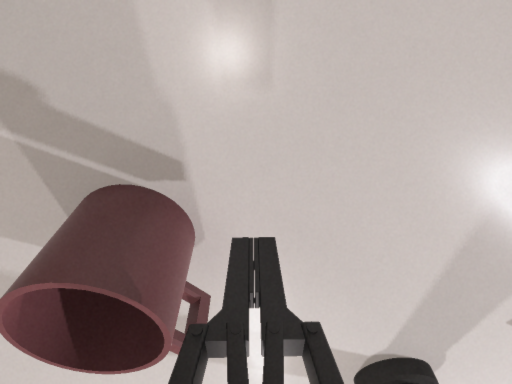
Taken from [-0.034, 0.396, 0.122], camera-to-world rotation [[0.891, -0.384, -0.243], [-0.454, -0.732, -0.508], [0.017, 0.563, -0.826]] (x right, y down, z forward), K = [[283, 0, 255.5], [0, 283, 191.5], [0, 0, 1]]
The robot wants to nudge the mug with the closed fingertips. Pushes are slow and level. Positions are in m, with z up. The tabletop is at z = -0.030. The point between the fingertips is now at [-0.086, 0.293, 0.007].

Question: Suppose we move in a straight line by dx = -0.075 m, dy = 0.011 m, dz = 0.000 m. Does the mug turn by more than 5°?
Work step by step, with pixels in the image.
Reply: The push goes from [253, 245] to [135, 275].
In the image, it goes mostly left.
The center of mass is at [129, 270]. Projected to the push's height, it's at [125, 278].
The push's line passes through the center of mass.
Pushing left, through the center of mass, slides it with almost no turn.
Answer: No.

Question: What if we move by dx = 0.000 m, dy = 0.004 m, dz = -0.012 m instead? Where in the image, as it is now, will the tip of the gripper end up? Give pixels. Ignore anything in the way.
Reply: [250, 226]

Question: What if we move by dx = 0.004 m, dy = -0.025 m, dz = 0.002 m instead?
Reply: [279, 272]

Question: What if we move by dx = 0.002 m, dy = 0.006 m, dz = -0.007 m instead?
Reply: [251, 228]
